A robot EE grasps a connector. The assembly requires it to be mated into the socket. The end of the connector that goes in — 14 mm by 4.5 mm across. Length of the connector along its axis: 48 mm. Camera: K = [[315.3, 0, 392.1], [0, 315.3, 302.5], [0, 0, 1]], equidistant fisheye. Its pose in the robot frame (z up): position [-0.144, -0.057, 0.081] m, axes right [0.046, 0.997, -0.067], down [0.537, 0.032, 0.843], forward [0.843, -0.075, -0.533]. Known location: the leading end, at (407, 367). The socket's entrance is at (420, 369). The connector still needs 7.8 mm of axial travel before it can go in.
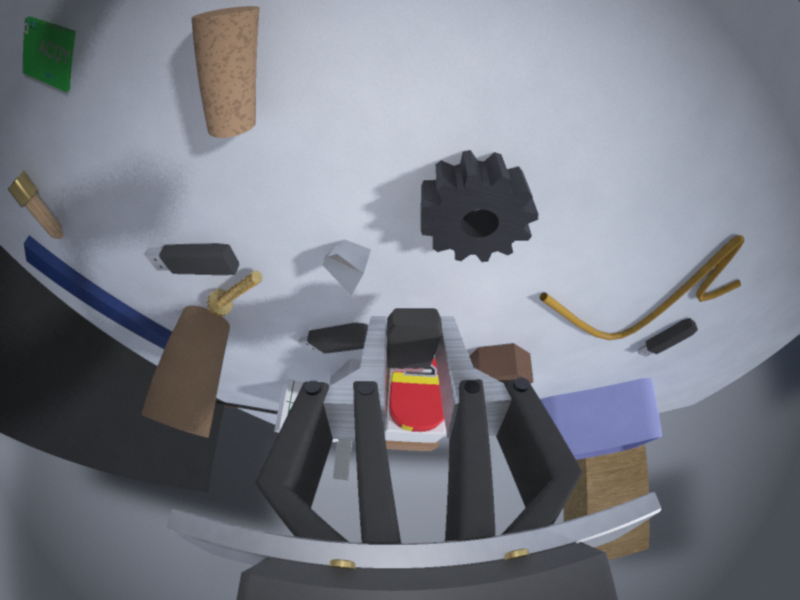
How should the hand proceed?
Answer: Turn the connector 4° clockwise, as seen from its back end. Shift the connector 6 mm right and 3 mm away from the camera. Then slide it straight in.

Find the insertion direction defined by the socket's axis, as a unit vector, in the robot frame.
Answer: [1.00, -0.08, 0.00]

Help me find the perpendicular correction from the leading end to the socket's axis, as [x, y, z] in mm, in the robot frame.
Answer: [0.5, 6.7, -2.1]

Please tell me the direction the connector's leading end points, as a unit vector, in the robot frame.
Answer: [1.00, -0.06, 0.00]

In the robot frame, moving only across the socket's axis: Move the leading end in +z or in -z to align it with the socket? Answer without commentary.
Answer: -z

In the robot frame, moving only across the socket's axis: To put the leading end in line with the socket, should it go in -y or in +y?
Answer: +y
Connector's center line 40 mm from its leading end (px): (414, 327)
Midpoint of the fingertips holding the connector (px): (411, 335)
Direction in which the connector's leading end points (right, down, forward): [-0.01, 0.53, 0.85]
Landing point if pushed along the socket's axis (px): (406, 372)
